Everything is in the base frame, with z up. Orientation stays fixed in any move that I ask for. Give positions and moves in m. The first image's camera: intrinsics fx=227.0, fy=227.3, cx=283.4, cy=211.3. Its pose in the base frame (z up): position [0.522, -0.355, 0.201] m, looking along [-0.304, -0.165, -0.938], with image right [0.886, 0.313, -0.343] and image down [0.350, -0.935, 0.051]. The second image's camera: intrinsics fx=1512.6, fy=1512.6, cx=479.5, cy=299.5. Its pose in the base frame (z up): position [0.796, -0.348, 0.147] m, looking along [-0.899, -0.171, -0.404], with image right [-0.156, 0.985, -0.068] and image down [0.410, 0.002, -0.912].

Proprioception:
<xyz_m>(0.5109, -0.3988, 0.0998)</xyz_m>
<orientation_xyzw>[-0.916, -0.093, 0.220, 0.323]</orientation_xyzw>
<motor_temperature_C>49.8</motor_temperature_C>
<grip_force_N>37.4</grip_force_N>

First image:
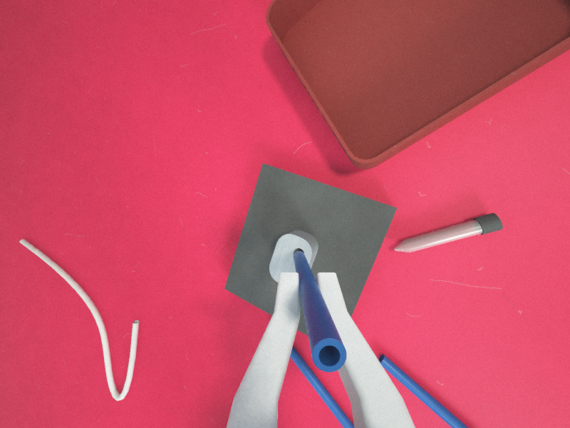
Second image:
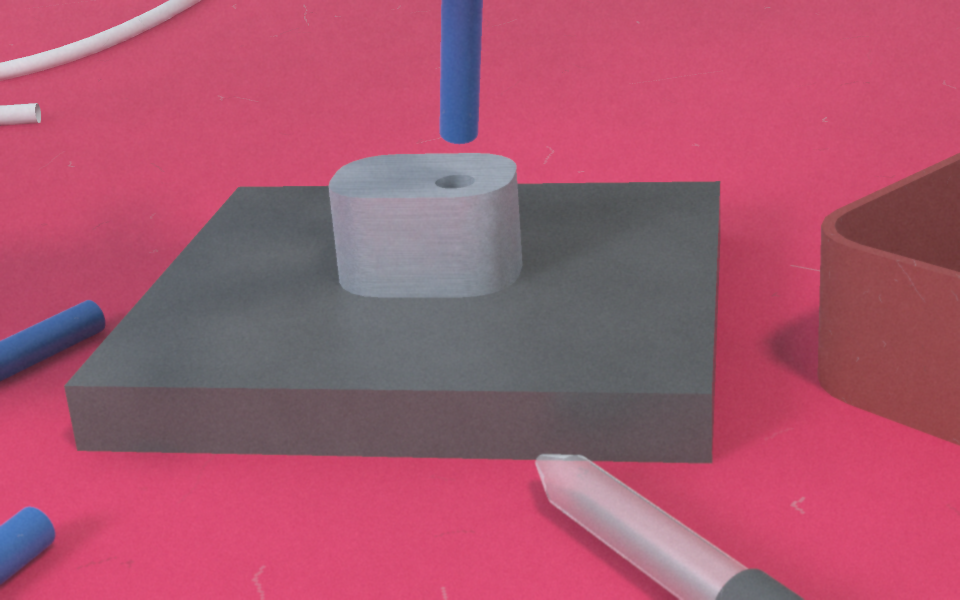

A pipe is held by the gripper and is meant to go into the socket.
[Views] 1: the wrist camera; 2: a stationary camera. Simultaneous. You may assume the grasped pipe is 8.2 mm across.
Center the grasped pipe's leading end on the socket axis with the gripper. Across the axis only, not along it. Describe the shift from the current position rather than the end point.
(-0.0032, -0.0023, 0.0000)

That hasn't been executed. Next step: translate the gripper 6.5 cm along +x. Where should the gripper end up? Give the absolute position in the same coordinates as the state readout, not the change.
(0.5759, -0.3988, 0.0998)
